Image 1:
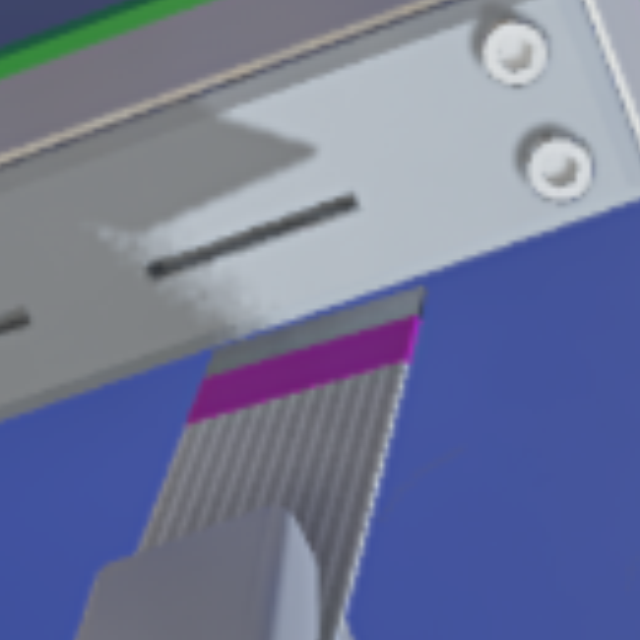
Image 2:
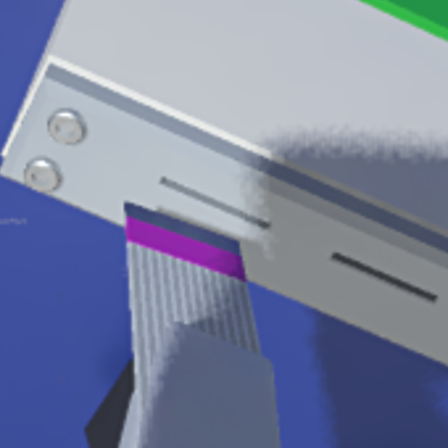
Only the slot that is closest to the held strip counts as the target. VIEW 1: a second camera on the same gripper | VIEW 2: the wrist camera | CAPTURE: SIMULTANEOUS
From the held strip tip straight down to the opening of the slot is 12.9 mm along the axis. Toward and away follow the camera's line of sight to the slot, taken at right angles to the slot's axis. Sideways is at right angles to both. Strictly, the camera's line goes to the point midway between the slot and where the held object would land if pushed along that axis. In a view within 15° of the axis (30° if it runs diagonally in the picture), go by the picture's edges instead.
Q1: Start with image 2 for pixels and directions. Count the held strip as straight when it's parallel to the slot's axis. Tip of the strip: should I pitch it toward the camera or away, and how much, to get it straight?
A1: Toward, 9.1°
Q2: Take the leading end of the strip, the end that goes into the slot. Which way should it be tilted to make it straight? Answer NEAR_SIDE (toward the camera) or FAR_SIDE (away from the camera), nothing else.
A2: NEAR_SIDE
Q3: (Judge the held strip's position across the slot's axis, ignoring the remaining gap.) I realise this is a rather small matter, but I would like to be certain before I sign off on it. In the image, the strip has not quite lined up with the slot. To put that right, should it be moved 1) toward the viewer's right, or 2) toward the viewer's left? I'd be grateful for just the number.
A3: 1
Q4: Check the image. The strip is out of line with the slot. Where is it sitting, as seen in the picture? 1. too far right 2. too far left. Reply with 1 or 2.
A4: 2
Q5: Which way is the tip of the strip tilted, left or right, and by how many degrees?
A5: Left, 9.7 degrees
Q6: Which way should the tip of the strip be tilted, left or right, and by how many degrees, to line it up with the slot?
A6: Right, 9.7 degrees
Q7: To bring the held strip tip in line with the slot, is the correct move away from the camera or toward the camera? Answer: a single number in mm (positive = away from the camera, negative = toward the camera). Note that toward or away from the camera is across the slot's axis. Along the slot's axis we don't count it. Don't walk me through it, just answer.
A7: 6.0
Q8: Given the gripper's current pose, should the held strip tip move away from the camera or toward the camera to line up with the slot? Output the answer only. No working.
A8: away
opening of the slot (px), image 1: x=250, y=237
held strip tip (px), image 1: x=319, y=320
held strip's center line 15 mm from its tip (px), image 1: x=282, y=437
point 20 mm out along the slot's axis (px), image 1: x=205, y=313
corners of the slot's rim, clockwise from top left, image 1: x=145, y=266, x=351, y=193, x=357, y=208, x=151, y=281
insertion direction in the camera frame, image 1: [0.13, -0.15, 0.98]
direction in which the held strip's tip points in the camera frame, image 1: [0.16, -0.36, 0.92]
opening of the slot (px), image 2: x=215, y=205
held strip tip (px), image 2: x=182, y=222
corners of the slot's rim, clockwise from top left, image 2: x=162, y=178, x=270, y=225, x=267, y=231, x=159, y=184
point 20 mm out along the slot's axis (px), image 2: x=199, y=299
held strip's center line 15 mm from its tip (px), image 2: x=190, y=285
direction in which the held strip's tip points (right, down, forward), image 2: [-0.11, -0.37, 0.92]
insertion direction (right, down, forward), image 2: [0.08, -0.49, 0.87]
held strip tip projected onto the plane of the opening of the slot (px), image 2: x=193, y=165
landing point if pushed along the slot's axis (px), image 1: x=341, y=271
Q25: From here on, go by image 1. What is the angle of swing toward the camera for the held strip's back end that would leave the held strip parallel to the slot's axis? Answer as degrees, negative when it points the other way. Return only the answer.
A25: 12.7
